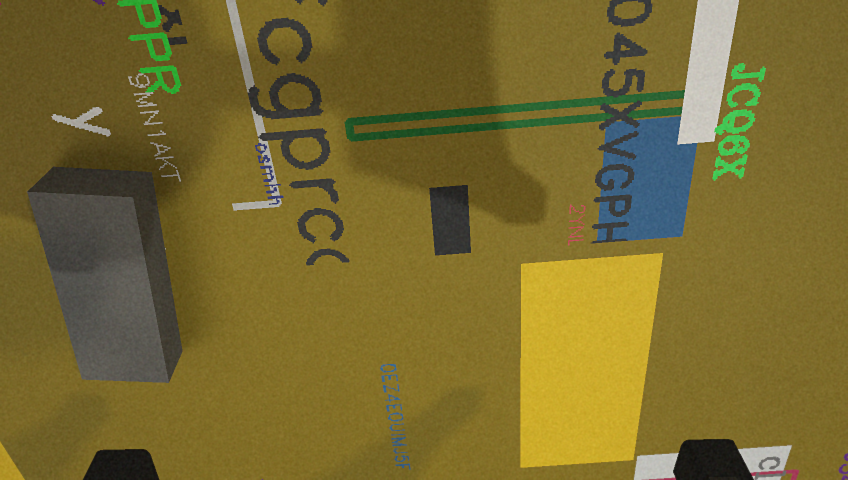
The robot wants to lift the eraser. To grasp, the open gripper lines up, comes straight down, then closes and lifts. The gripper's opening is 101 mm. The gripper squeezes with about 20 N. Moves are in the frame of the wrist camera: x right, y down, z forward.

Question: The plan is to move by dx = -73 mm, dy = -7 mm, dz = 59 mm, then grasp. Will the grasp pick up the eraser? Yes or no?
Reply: Yes
